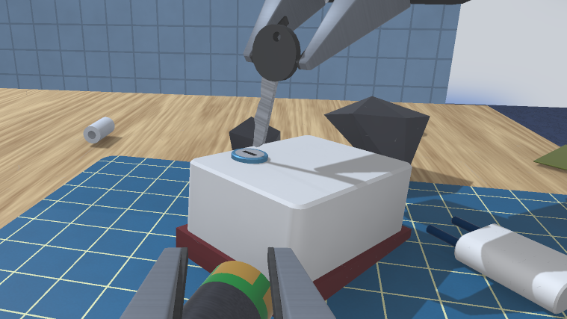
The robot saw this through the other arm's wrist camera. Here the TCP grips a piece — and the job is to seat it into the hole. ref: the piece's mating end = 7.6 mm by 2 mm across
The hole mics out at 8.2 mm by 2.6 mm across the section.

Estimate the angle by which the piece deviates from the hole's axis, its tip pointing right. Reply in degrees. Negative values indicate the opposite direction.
-7
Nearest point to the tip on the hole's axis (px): [250, 144]
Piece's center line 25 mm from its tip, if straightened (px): [260, 91]
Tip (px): [256, 145]
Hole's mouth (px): [249, 153]

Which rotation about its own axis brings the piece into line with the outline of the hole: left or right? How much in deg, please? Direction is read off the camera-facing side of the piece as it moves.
Unclear from this view: probably between 25° left and 4° right. I'd look again from closer, or from another side.
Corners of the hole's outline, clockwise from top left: [241, 151], [245, 150], [258, 155], [254, 155]
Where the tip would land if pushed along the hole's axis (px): [255, 155]
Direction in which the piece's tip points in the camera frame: [-0.16, 0.89, 0.42]

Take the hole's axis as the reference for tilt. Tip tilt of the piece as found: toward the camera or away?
As found, the tip is tilted 9° away from the camera.
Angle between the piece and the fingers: 55°
